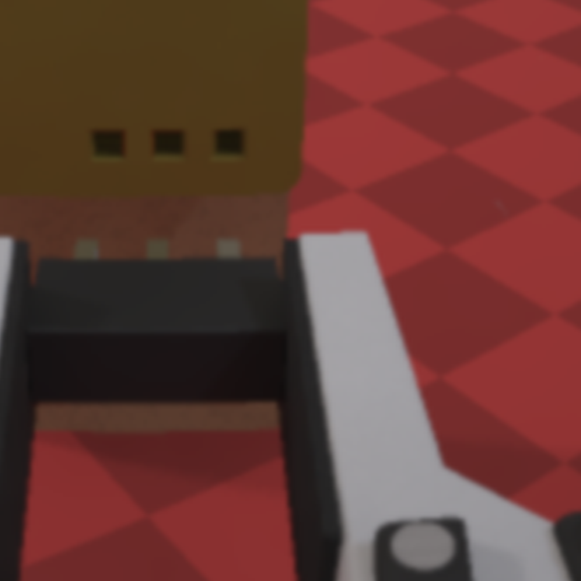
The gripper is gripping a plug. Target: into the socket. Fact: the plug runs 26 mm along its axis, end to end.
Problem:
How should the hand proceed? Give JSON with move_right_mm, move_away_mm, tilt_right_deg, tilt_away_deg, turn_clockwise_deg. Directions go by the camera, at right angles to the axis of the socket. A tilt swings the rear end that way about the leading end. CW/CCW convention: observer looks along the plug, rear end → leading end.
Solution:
{"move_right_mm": 1.5, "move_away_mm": 0.4, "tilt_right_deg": 0, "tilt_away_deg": 6, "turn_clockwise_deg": 0}
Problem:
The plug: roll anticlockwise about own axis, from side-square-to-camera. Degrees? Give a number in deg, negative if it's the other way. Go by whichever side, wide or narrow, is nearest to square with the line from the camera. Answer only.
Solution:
0.7
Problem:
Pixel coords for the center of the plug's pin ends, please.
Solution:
(157, 249)
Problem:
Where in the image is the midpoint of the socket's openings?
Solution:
(168, 145)
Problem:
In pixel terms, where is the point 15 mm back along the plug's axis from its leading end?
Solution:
(157, 314)
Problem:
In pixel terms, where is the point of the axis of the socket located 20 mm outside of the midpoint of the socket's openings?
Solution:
(170, 225)
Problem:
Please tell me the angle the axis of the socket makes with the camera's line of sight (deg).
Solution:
28.6
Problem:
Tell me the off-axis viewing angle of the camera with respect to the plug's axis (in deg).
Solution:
27.6
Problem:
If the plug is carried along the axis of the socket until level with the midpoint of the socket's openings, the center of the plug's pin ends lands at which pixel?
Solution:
(157, 142)
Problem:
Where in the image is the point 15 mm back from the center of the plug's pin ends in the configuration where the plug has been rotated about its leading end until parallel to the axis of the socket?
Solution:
(157, 326)
